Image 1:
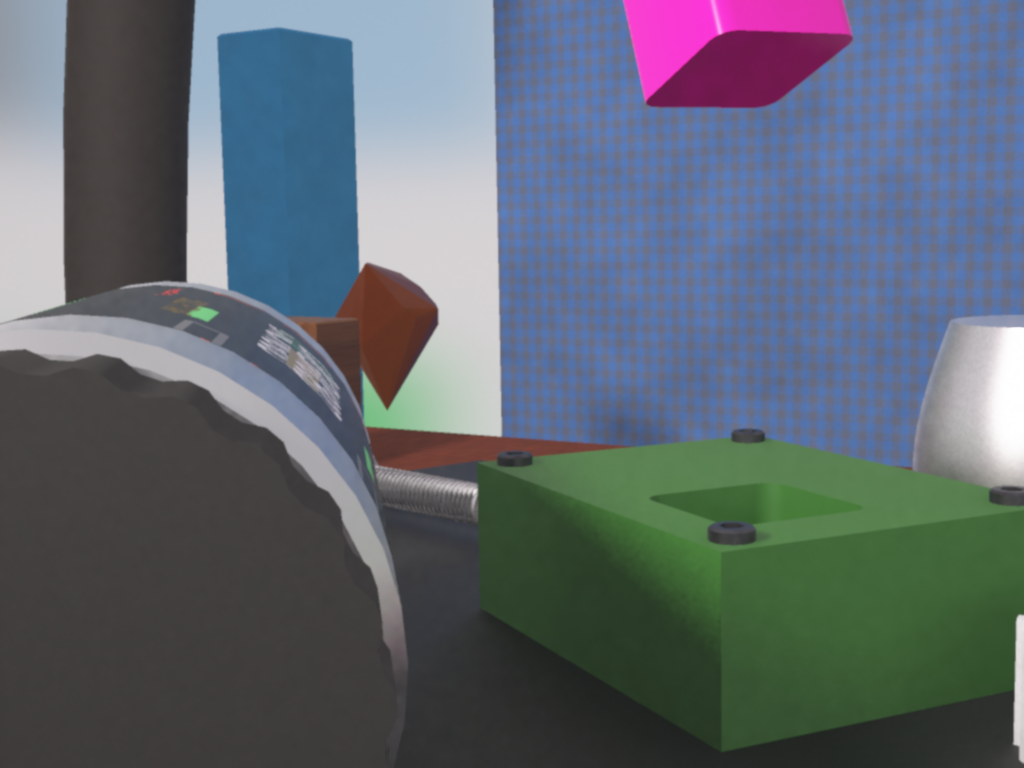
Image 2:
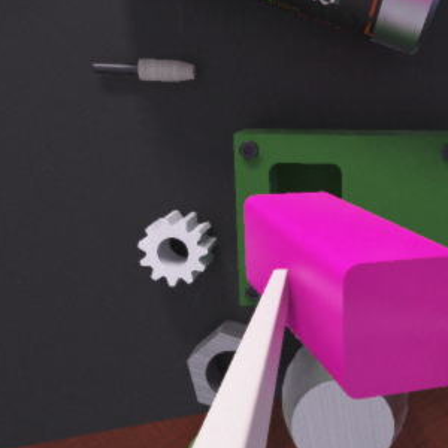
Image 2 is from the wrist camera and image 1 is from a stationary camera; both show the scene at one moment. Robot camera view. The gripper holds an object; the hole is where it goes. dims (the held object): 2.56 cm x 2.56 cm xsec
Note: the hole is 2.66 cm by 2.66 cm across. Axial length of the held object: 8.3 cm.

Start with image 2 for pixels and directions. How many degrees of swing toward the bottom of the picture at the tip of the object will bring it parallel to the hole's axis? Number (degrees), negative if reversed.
0
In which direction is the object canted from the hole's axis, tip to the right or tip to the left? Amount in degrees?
21° left
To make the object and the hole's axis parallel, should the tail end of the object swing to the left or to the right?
left
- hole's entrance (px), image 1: (753, 502)
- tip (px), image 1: (747, 71)
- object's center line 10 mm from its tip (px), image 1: (733, 14)
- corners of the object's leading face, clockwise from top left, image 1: (638, 107), (721, 29), (861, 34), (769, 108)
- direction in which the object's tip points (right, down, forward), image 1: [0.18, 0.96, -0.21]
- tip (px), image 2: (290, 238)
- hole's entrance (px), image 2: (305, 199)
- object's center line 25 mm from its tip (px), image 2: (316, 258)
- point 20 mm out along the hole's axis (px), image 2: (300, 208)
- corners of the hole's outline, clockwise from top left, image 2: (268, 162), (341, 163), (341, 234), (270, 234)
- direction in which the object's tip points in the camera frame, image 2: [-0.38, -0.23, 0.90]
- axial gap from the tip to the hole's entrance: 68.7 mm
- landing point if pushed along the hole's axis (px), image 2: (309, 198)
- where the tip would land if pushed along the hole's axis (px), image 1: (746, 501)
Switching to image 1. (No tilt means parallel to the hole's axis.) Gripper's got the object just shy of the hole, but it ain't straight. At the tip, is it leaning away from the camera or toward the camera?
Toward
